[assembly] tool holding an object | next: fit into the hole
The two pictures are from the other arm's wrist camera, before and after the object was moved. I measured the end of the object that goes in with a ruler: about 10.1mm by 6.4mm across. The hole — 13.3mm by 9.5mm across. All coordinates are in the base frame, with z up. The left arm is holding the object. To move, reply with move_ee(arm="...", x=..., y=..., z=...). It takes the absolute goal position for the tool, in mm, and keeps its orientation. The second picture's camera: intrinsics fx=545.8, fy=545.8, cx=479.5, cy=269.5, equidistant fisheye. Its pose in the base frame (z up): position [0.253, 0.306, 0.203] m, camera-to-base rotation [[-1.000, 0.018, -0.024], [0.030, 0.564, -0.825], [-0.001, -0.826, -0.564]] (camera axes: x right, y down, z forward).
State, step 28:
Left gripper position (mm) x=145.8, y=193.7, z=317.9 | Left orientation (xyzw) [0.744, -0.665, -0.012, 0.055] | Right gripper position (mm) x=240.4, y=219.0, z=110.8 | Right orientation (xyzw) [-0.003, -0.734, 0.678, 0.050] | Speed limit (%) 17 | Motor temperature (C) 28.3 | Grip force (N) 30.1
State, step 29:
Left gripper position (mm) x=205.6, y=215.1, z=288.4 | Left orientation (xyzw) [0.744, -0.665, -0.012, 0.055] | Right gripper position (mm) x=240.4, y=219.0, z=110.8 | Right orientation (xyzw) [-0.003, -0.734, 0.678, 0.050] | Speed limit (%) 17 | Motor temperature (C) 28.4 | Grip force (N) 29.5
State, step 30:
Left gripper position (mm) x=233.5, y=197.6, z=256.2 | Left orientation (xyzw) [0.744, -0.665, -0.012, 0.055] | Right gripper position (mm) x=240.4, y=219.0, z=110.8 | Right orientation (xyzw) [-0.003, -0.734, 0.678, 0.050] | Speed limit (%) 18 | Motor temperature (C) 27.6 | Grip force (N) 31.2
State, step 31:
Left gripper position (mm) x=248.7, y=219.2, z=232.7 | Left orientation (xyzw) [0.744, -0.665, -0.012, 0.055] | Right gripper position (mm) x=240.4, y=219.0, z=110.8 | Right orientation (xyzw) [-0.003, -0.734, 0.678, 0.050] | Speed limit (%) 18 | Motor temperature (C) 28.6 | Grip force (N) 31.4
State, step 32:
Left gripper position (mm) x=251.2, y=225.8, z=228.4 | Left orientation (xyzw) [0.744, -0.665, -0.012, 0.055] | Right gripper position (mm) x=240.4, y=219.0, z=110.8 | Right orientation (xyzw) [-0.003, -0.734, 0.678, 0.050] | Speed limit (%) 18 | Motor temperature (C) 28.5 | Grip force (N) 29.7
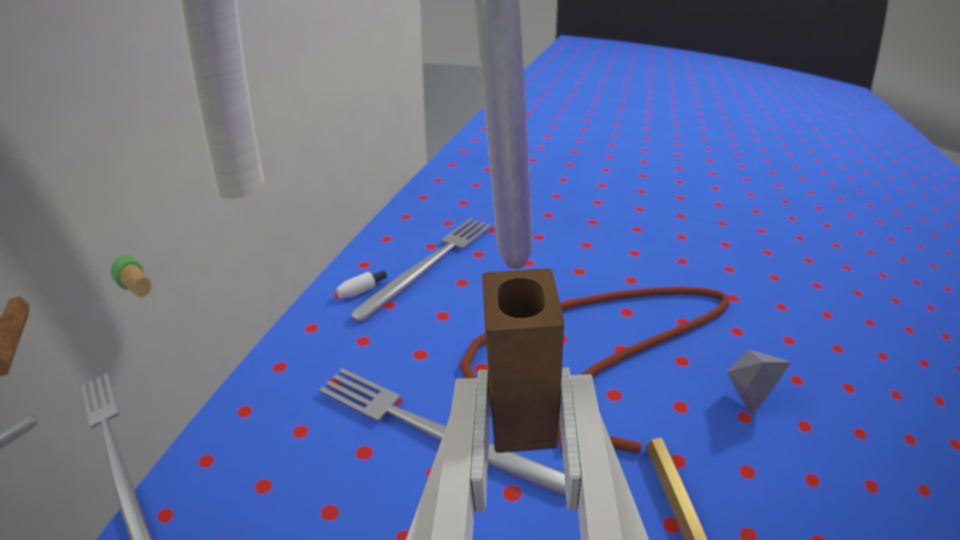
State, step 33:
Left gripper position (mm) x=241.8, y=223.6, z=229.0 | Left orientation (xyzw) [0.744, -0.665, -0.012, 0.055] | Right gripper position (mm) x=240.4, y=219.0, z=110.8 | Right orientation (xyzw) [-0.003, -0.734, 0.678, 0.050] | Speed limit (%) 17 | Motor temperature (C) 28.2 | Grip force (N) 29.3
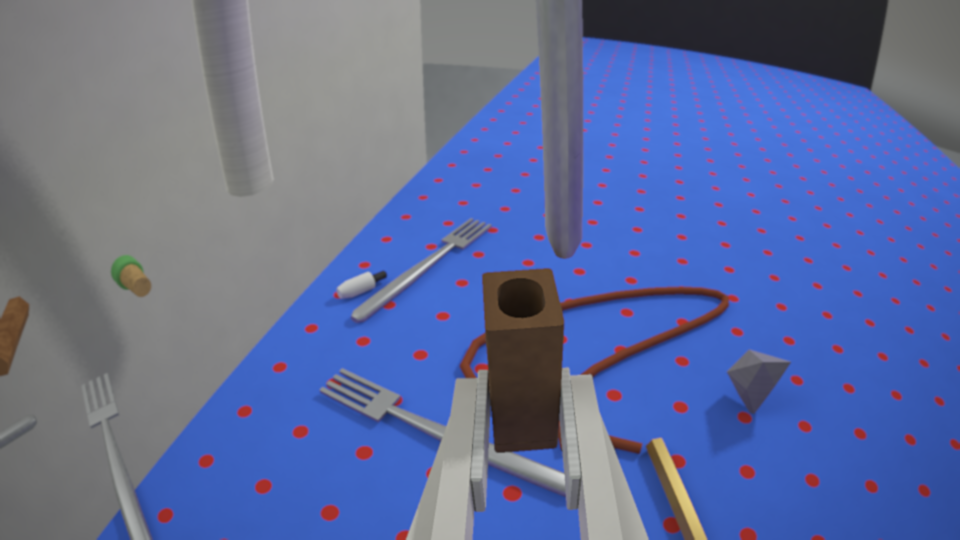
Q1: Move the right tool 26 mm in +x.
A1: move_ee(arm="right", x=266.4, y=219.0, z=110.8)
